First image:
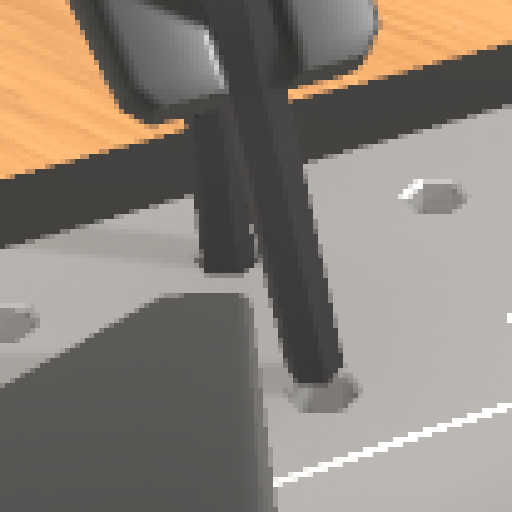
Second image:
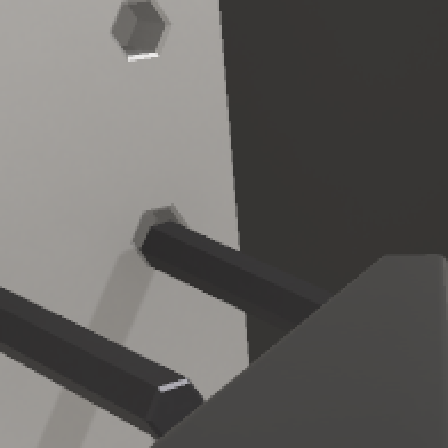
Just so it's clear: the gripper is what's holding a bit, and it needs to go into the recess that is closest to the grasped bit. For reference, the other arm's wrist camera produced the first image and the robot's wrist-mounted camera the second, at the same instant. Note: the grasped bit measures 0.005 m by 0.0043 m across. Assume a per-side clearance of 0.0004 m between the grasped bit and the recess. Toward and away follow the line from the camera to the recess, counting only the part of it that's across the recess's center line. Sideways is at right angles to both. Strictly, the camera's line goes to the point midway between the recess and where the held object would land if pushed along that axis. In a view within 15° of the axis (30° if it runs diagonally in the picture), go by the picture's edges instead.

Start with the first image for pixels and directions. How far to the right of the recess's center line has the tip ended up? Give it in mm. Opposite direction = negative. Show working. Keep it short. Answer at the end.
Tip at (315, 367), recess at (323, 390)
Gap along the axis ≈ 1.7 mm
Pushed straight in, it lands at (316, 383)
Its miss has a component of 5.7 px to the left
Scale that way ≈ 11.86 px/mm
Offset = 5.7 / 11.86 = 0.5 mm
=> -0.5
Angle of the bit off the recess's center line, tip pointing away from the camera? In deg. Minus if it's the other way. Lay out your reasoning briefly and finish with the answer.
If it were straight, the bit would be seen about 52° from end-on
It's seen about 41° from end-on
Its tail end leans 52 - 41 = 11° nearer to the camera, so its tip points further from the camera
=> 11
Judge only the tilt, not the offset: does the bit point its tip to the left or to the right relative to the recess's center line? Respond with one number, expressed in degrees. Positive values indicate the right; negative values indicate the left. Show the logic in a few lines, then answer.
Tip at (315, 367)
30 mm back along its center line: (257, 105)
If it were straight, that would be at (289, 57)
The difference has a component of 35.2 px to the left
At about 13.4 px/mm, that's 35.2 / 13.4 = 2.6 mm
Its tail end leans asin(2.6 / 30) = 5° that way, so its tip points to the right
=> 5
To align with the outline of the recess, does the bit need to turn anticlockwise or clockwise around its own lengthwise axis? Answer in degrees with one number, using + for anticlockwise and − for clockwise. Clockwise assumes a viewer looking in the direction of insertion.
0
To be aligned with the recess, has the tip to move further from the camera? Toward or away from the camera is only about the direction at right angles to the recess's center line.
No
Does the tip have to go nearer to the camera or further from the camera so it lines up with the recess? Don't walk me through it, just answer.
Nearer
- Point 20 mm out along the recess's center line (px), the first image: (306, 192)
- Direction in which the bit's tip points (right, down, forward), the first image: [0.08, 0.66, 0.75]
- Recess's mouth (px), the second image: (161, 236)
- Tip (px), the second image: (158, 242)
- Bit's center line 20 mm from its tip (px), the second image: (296, 307)
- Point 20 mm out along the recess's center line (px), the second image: (271, 278)
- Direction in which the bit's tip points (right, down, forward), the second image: [-0.80, -0.28, 0.53]
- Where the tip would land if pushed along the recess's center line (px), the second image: (150, 239)
